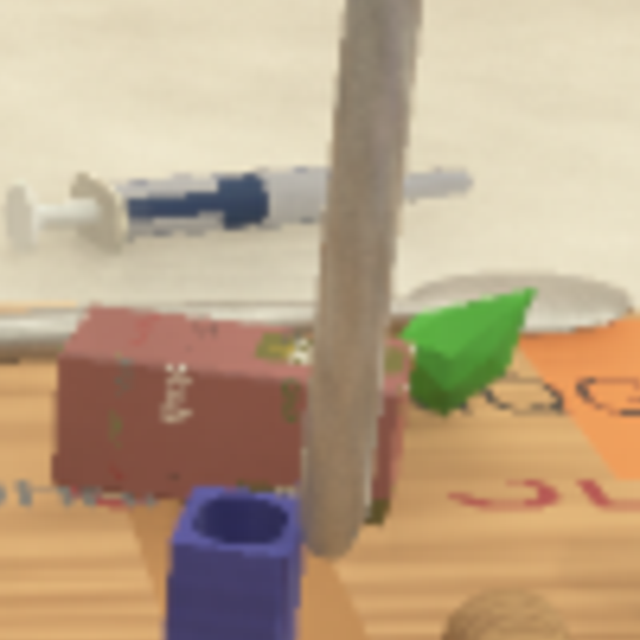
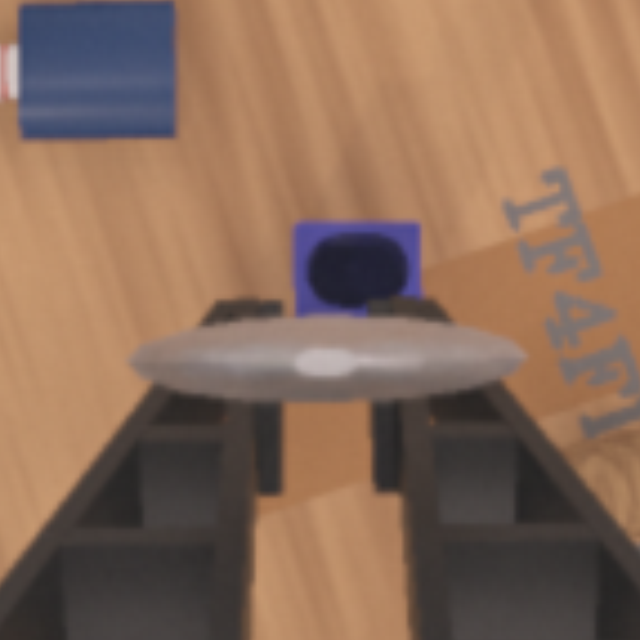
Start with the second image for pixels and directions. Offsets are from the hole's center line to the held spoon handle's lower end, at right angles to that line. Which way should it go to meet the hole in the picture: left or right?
Right

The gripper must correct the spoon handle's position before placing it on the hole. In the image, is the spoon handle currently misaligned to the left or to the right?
To the left

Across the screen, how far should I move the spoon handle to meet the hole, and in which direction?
4.1 mm to the right

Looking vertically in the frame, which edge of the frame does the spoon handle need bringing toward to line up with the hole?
The top edge

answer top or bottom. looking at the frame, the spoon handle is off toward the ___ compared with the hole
bottom
